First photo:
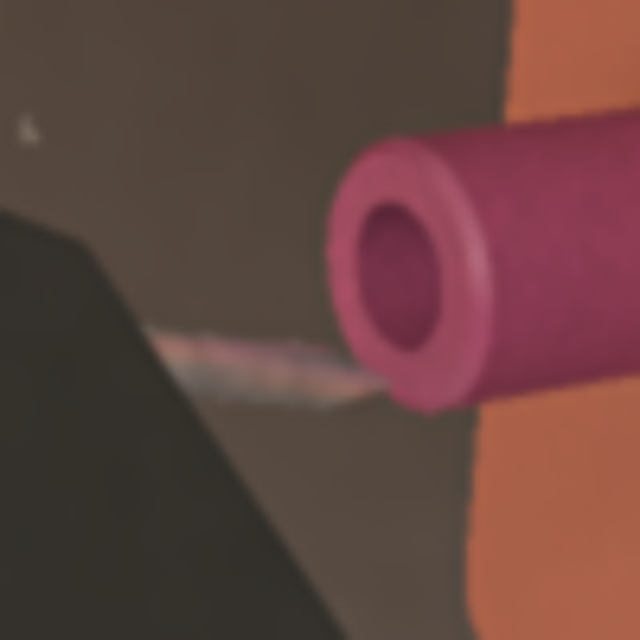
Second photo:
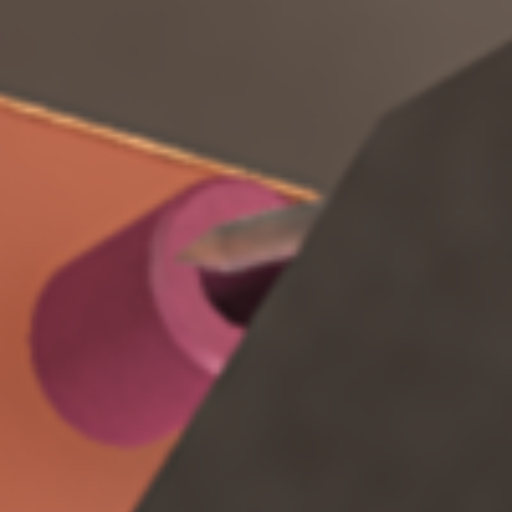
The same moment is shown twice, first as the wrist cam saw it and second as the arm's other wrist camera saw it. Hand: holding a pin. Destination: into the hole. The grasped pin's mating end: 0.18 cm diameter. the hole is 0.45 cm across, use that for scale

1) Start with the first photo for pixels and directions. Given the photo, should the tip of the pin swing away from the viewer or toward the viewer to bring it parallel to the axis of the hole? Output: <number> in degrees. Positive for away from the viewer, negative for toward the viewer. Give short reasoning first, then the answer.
If it were straight, the pin would be seen about 56° from end-on
It's seen about 48° from end-on
Its back end leans 56 - 48 = 8° toward the viewer, so its tip points away from the viewer
Answer: -8

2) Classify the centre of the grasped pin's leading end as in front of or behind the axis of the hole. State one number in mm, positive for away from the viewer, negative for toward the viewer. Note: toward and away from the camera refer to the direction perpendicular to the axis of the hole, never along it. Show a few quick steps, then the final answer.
The first photo: tip at (390, 384), hole at (397, 276)
The second photo: tip at (175, 259), hole at (248, 274)
Let g be the gap along the axis, d the offset away from the first photo's camera, and s the offset downward in the first photo
s ≈ 3.1 mm
In the first photo it looks 0.8 mm out along the axis: 0.82 g + 0.57 d - 0.01 s = 0.8
In the second photo it looks -1.8 mm across the axis (down is positive): -0.97 d - 0.23 s = -1.8
Solving: g = 0.2 mm, d = 1.1 mm
Answer: 1.1

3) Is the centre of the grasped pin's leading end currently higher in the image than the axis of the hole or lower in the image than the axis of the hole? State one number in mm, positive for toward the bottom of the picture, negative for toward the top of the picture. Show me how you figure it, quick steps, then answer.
Tip at (390, 384), hole at (397, 276)
Gap along the axis ≈ 0.2 mm
Pushed straight in, it lands at (395, 383)
Its miss has a component of 105.3 px toward the bottom of the picture
Scale that way ≈ 34.07 px/mm
Offset = 105.3 / 34.07 = 3.1 mm
Answer: 3.1
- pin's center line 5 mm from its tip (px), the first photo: (262, 371)
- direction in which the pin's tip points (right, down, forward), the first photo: [0.82, 0.18, 0.54]
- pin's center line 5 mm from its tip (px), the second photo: (268, 235)
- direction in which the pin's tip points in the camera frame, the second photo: [-0.76, 0.30, 0.58]
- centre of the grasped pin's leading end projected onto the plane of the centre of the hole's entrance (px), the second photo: (173, 260)

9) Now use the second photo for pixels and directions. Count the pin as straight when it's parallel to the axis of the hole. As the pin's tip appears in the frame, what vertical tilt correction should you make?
Tip tilted down

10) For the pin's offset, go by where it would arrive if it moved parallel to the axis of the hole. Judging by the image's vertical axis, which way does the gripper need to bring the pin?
Down

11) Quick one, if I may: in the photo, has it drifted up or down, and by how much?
Up, 1.9 mm
